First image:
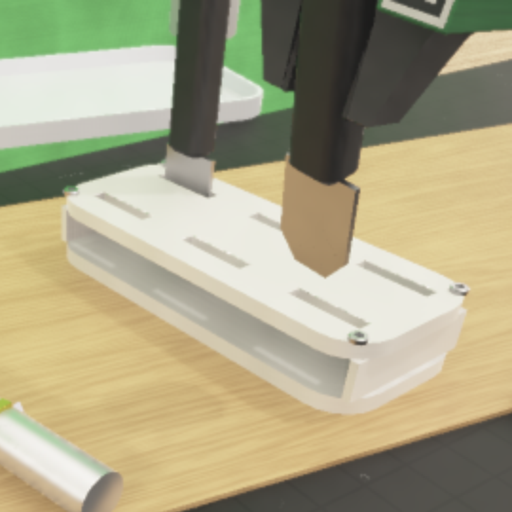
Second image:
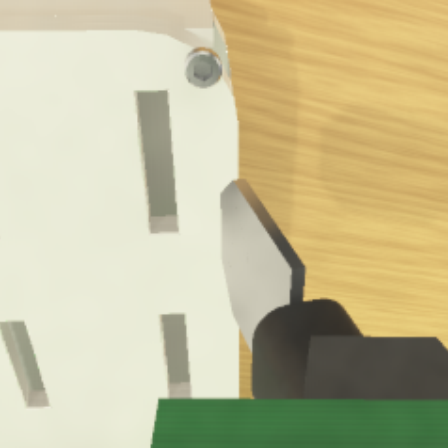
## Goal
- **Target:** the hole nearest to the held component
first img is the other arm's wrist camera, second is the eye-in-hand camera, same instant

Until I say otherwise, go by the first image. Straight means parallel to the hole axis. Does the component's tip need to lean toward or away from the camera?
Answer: It needs to lean toward the camera.
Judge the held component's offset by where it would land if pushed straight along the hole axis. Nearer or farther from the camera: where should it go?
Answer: farther
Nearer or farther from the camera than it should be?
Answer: nearer
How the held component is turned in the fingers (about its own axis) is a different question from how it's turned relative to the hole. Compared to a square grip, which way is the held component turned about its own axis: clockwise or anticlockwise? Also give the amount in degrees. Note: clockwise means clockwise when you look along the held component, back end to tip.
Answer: 2° clockwise
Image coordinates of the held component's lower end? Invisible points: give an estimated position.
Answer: (310, 268)
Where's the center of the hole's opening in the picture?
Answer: (328, 307)
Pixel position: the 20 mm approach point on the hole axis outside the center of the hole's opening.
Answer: (341, 245)
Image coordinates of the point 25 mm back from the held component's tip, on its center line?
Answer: (319, 193)
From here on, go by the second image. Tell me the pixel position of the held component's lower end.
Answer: (223, 225)
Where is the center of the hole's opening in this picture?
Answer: (158, 168)
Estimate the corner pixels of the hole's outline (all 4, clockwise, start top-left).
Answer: (134, 92), (167, 91), (178, 233), (150, 234)
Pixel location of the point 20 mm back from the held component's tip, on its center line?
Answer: (263, 294)
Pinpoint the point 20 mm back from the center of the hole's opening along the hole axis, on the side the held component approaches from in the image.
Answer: (158, 239)
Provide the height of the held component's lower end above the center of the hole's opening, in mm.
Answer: 15.4
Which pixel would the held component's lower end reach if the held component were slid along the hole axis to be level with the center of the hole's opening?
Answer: (218, 173)
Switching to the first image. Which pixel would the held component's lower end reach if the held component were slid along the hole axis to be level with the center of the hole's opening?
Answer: (301, 315)
